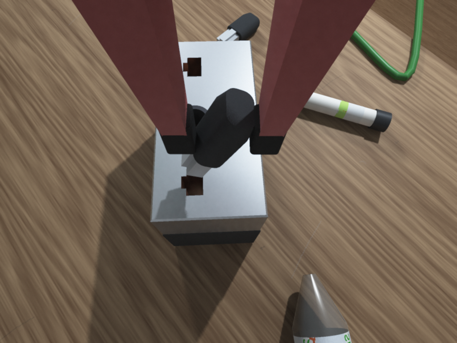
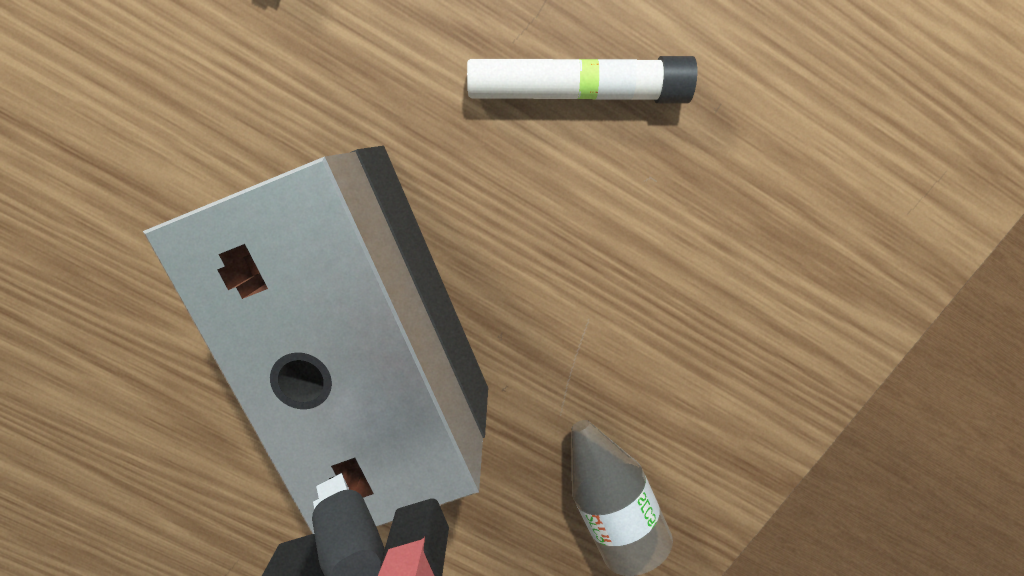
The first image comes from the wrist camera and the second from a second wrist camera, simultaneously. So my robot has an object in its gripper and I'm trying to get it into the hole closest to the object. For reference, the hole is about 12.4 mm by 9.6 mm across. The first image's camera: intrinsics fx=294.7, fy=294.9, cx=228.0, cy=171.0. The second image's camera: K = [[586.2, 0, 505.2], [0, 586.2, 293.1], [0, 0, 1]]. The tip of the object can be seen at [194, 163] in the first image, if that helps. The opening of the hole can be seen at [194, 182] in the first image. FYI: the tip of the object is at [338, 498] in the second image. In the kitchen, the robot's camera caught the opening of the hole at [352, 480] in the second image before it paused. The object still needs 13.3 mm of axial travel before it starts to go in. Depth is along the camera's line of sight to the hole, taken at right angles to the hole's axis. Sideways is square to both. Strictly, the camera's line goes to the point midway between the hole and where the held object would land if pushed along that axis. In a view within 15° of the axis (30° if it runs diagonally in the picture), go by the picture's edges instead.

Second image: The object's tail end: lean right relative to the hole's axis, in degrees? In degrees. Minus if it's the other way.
16
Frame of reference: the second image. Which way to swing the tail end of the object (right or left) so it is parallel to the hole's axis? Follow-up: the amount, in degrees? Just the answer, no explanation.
left, 16 degrees
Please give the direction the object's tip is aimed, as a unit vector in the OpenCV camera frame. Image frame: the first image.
[-0.43, 0.37, 0.82]
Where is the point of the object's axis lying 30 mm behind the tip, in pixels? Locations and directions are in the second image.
[354, 558]
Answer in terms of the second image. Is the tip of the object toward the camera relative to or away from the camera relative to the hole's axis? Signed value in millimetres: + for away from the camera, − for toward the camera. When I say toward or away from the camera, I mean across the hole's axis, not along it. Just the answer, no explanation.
-3.0
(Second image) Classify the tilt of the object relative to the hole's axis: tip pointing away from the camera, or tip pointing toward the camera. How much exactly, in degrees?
away, 19 degrees
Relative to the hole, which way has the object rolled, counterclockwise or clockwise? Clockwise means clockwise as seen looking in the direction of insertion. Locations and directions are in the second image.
clockwise
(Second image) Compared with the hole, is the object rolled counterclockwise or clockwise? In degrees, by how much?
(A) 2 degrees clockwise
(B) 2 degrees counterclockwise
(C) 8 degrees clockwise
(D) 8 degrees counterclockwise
A
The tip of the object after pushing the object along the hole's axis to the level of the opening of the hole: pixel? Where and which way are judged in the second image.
[351, 469]
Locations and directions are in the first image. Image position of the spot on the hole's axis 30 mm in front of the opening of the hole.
[187, 152]
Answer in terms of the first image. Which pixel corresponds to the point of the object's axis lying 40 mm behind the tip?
[240, 108]
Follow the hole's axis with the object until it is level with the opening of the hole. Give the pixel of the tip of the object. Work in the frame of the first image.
[197, 175]
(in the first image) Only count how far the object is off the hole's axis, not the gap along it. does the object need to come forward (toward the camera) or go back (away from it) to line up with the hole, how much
forward, 2.9 mm
